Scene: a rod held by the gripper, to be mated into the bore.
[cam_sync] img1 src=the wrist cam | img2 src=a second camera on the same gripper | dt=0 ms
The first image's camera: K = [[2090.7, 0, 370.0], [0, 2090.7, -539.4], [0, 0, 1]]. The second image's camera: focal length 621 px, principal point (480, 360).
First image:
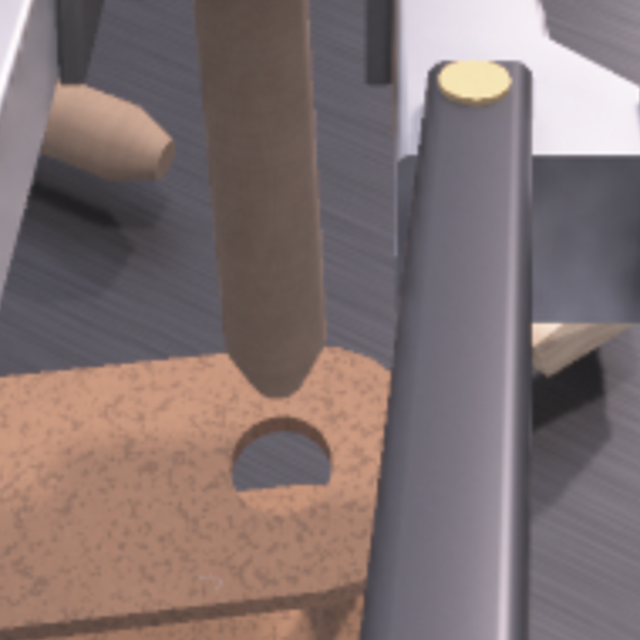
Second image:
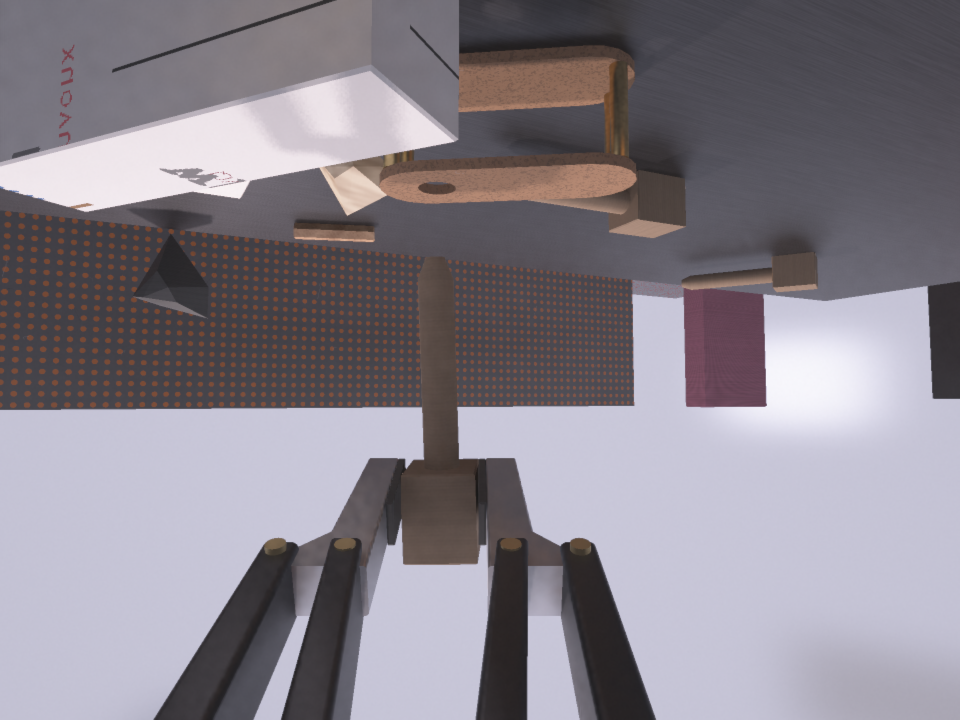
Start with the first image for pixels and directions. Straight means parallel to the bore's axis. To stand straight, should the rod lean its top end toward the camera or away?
toward
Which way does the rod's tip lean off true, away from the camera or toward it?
Toward
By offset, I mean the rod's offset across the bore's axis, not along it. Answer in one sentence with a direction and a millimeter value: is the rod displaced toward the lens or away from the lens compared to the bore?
It is displaced 2.7 mm toward the lens.
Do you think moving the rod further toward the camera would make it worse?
Yes
